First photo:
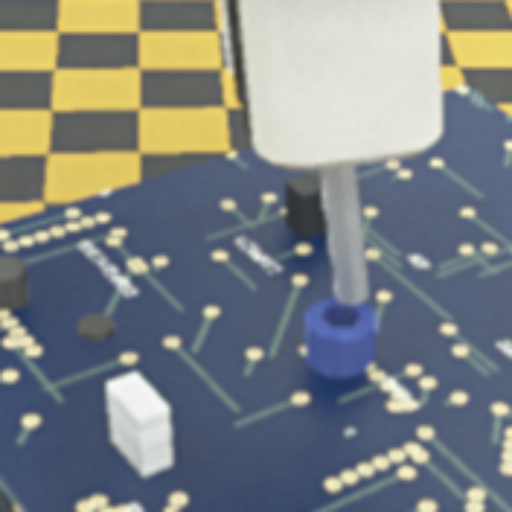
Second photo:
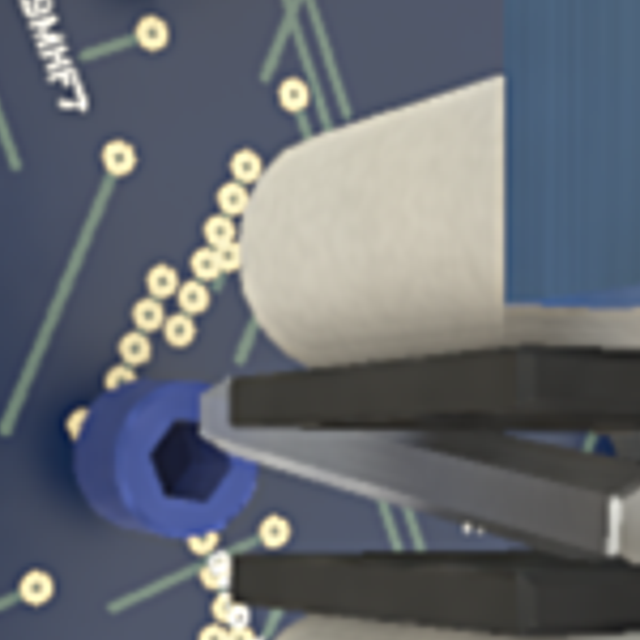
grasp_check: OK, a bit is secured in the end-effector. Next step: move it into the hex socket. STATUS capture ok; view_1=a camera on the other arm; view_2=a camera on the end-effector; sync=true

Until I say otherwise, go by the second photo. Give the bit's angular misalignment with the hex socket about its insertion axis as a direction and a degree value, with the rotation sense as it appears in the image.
clockwise 23 deg
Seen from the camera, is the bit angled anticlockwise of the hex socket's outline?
No
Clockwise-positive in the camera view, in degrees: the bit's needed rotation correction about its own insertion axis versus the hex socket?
-23°
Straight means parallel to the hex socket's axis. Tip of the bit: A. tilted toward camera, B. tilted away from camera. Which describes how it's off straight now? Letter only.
B
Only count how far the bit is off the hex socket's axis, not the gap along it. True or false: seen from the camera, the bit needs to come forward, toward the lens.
True
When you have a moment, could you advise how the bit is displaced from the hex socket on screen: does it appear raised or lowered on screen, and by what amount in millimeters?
Raised, 2.9 mm
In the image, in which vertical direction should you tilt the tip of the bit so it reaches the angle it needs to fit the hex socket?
Down
